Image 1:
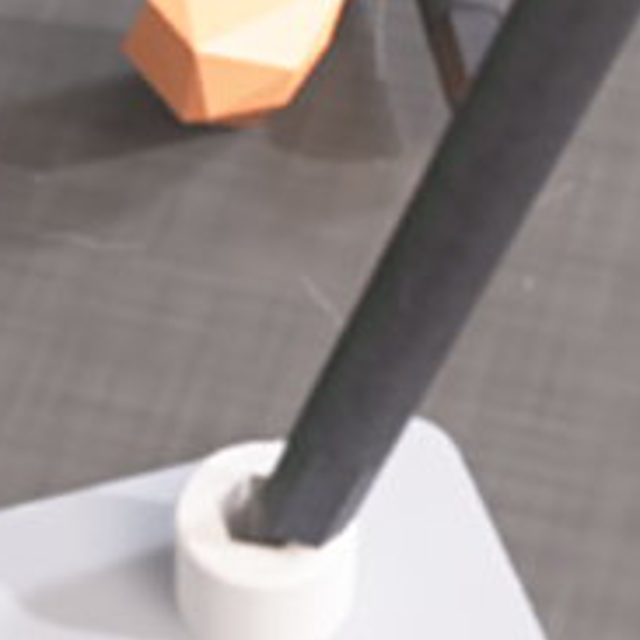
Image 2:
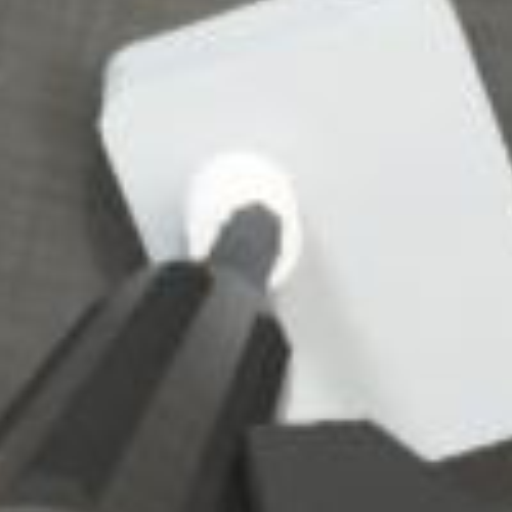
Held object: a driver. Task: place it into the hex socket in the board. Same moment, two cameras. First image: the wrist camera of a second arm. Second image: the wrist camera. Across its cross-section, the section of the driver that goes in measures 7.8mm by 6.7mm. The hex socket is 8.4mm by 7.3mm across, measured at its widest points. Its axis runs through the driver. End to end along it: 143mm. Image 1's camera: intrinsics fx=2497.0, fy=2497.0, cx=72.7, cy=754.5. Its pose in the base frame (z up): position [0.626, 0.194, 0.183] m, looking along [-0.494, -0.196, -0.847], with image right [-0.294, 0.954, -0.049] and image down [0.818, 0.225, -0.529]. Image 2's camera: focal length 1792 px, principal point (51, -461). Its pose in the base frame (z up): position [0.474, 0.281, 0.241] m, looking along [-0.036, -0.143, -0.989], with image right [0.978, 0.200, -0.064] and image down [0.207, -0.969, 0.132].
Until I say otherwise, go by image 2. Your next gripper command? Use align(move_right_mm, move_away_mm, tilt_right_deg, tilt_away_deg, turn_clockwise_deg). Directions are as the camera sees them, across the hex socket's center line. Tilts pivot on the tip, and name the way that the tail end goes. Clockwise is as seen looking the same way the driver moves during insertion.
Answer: align(-1.8, 2.6, 6, 20, 1)
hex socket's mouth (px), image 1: (265, 511)
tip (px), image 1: (299, 518)
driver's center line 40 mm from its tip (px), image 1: (515, 119)
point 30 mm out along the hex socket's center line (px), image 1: (272, 244)
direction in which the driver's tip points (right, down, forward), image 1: [-0.29, 0.59, 0.75]
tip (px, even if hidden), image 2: (256, 229)
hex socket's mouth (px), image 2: (244, 244)
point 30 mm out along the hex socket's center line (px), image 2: (255, 384)
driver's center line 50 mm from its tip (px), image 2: (215, 315)
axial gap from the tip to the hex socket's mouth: 1.2 mm
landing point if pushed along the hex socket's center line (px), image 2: (256, 224)
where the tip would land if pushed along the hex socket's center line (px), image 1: (299, 527)
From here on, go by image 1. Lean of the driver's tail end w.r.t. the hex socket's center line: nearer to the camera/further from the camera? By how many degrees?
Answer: further, 8°
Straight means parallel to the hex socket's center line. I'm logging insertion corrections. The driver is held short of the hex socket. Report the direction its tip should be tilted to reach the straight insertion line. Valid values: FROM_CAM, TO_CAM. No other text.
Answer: FROM_CAM
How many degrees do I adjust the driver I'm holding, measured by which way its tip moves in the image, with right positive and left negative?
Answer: 19°
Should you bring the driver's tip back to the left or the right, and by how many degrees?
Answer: The right, 19°
